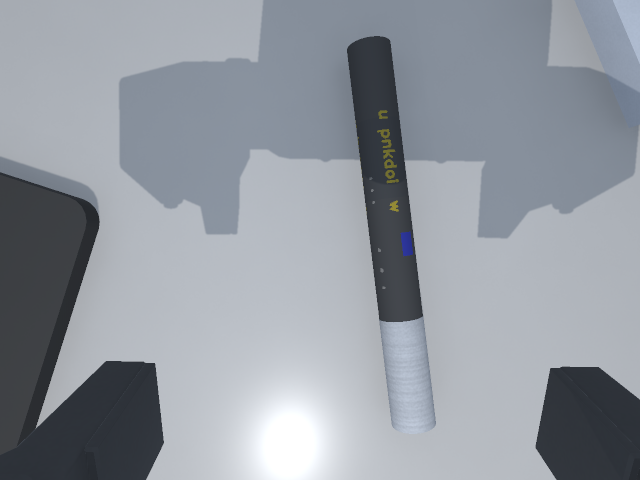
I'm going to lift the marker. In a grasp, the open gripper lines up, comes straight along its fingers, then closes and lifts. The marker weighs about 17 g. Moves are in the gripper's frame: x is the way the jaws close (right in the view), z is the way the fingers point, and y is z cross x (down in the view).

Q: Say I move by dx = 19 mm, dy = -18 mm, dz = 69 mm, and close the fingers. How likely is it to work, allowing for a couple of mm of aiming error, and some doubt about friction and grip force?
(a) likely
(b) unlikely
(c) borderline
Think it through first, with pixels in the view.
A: Open fingertips: (277, 237) and (502, 240)
Their height above the table: 10 mm
Way in: clear.
The fingers overlap it by 8 mm from their tips.
Width at the pads: 16 mm
Once gripped, the pads press on it about 15° from head-on.
Weight: about 17 g
Center of mass: (391, 237)
The pads can hold that.
Answer: a

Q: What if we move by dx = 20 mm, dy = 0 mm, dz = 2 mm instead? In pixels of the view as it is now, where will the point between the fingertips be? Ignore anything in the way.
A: (442, 401)

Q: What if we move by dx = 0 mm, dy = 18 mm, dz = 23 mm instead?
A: (343, 405)
